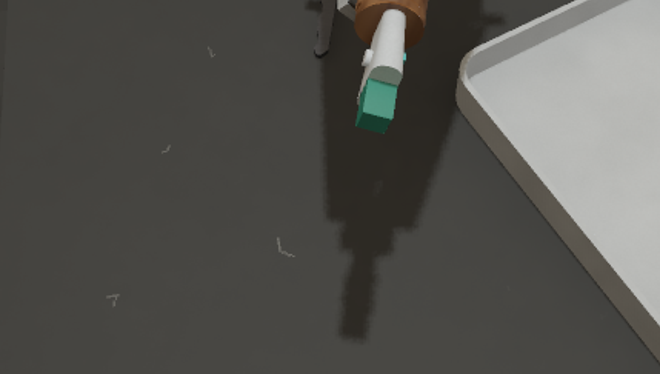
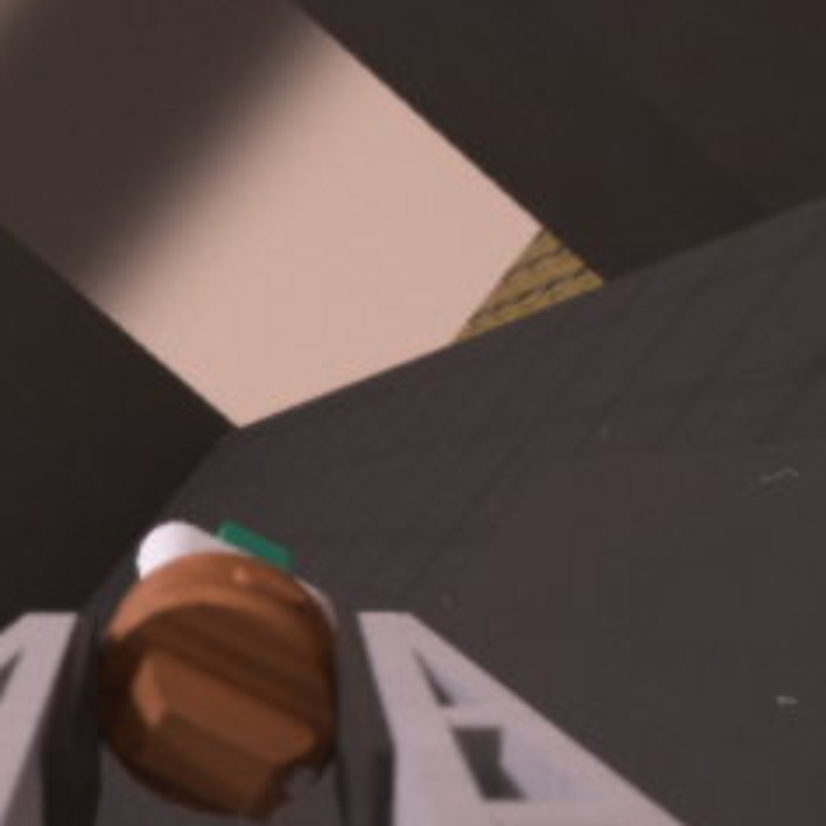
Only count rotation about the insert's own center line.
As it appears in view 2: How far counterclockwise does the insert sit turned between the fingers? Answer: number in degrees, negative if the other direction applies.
-27.0
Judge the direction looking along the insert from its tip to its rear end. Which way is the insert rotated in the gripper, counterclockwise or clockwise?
Counterclockwise
